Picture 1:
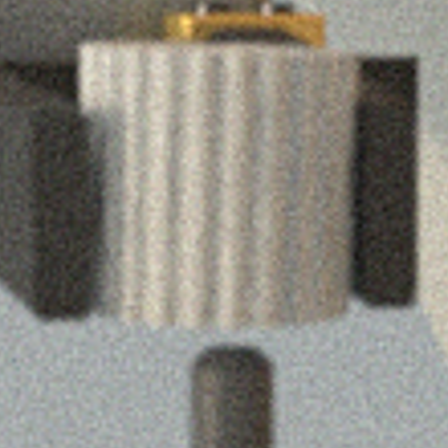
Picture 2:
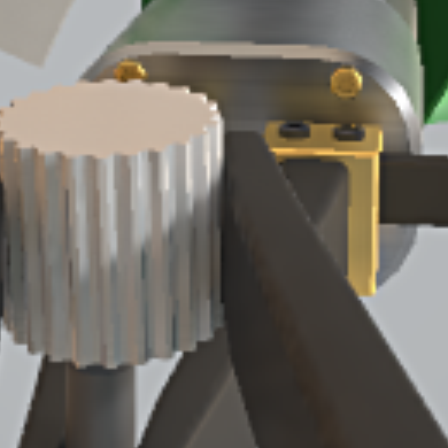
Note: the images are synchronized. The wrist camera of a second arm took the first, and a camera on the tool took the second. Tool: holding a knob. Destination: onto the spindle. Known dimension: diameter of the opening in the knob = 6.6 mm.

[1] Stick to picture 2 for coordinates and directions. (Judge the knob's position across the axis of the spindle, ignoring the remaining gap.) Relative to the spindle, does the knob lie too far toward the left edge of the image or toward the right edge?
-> It lies too far toward the right edge.
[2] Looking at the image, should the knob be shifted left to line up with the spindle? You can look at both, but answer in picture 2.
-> Yes
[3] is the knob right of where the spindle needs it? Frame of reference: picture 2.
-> yes
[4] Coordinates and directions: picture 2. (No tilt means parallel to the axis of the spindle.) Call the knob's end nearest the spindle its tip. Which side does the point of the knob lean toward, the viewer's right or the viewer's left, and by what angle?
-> The viewer's right, 2°
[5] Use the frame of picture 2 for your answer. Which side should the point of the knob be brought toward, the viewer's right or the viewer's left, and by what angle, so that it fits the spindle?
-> The viewer's left, 2°
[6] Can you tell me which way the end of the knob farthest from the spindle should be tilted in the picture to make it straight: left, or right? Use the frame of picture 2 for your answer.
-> Right
